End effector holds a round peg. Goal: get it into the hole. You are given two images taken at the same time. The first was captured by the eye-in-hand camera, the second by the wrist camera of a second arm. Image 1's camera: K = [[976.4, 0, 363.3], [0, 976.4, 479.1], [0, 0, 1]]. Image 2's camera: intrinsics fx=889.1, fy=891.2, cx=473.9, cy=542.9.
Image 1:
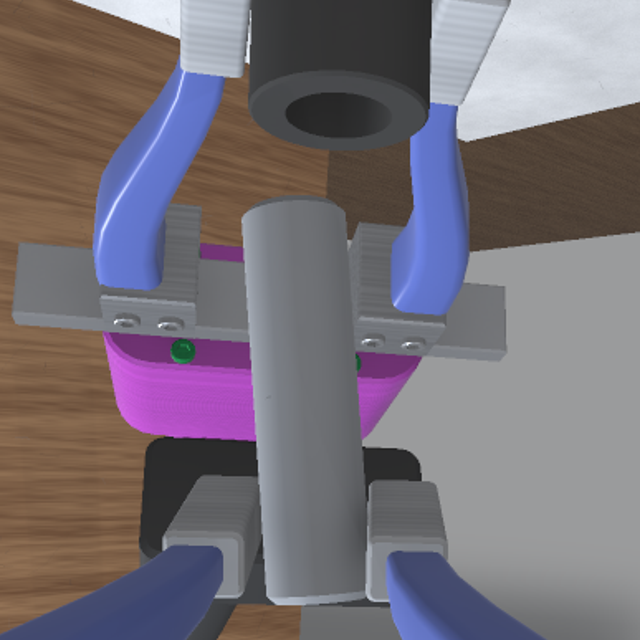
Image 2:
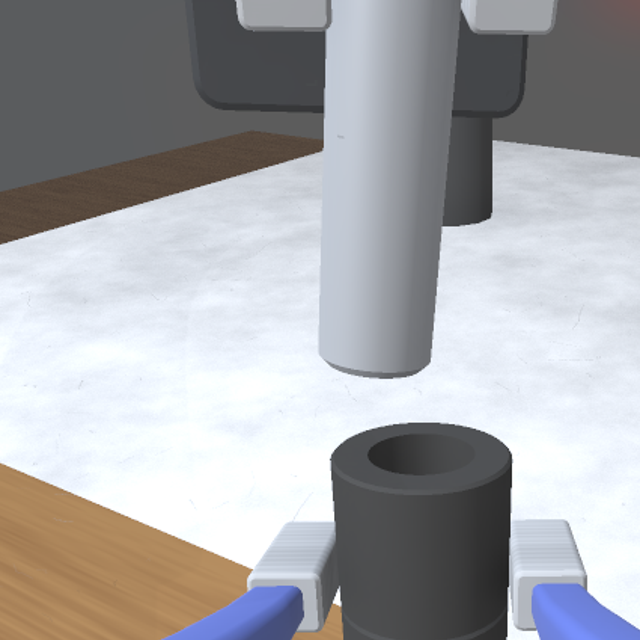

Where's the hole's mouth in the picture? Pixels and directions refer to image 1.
[338, 116]
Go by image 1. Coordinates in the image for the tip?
[293, 210]
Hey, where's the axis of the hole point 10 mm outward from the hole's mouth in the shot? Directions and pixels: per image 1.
[336, 201]
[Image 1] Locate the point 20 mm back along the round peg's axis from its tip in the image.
[305, 382]
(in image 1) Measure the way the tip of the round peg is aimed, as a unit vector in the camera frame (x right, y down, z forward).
[-0.07, -1.00, 0.05]
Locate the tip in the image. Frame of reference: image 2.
[374, 363]
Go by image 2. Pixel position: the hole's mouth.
[421, 453]
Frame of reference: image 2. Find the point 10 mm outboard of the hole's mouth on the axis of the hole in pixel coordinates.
[419, 367]
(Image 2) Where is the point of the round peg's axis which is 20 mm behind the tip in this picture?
[385, 162]
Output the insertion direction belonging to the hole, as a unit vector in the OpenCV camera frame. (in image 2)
[-0.01, 0.88, 0.47]
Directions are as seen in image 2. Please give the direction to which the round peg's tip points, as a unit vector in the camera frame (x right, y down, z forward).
[-0.11, 0.88, 0.46]
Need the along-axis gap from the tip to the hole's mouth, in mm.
10.9
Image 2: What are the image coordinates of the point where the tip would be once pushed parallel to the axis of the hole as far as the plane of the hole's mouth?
[378, 458]
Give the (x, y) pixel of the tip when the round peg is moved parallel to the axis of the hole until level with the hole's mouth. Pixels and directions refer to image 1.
[296, 117]
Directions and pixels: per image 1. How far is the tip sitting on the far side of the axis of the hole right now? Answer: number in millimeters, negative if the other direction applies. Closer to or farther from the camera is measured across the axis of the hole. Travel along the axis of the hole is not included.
0.9
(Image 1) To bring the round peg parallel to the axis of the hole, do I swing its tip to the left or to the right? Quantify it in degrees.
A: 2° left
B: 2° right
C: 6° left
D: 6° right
D
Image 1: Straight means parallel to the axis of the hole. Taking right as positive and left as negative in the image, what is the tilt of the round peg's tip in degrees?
-6°
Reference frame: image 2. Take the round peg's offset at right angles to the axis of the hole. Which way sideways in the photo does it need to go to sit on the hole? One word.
right
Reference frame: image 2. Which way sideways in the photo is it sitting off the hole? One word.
left
